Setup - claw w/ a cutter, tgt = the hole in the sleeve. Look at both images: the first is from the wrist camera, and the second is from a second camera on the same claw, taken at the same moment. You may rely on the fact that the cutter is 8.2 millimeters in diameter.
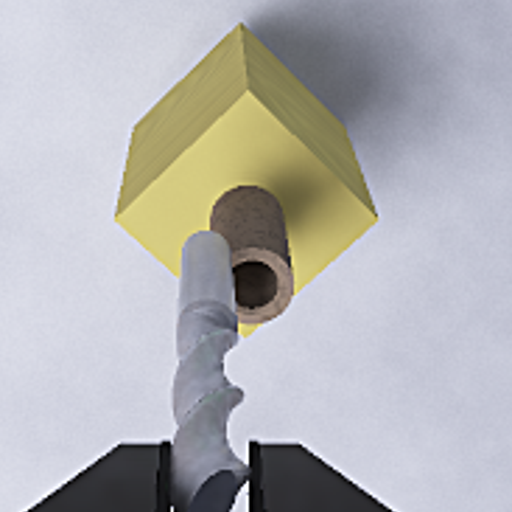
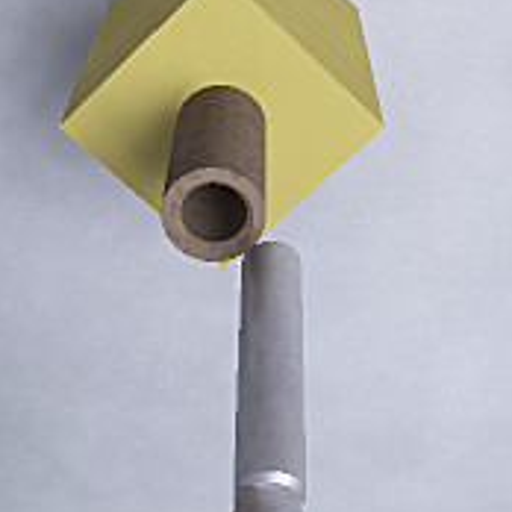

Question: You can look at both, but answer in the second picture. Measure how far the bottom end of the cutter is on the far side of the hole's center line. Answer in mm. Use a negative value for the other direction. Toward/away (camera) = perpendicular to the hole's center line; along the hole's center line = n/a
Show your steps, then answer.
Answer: The second picture: leading end at [271, 260], hole at [213, 216]
The first picture: leading end at [206, 253], hole at [252, 286]
Let g be the gap along the axis, d the offset away from the second picture's camera, and s the offset to the right in the second picture
s ≈ 8.2 mm
In the second picture it looks 5.4 mm out along the axis: 0.46 g + 0.88 d - 0.05 s = 5.4
In the first picture it looks -6.2 mm out along the axis: 0.43 g - 0.9 d - 0.12 s = -6.2
Solving: g = 0.8 mm, d = 6.2 mm
Final answer: 6.2

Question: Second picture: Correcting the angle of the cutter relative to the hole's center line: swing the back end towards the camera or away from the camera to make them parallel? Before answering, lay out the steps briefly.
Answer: Leading end at [271, 260]
30 mm back along its center line: [270, 418]
If it were straight, that would be at [272, 387]
The difference has a component of 34.0 px away from the camera
At about 6.79 px/mm, that's 34.0 / 6.79 = 5.0 mm
Its back end leans asin(5.0 / 30) = 10° that way, so its leading end points towards the camera
Final answer: Towards
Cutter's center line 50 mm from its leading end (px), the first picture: [207, 348]
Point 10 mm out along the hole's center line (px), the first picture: [254, 313]
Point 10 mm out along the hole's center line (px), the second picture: [210, 251]
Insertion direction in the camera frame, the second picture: [-0.01, -0.40, 0.92]
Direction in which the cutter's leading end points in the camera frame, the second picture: [0.00, -0.55, 0.84]
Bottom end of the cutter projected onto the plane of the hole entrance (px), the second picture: [271, 257]
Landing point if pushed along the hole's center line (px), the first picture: [206, 251]
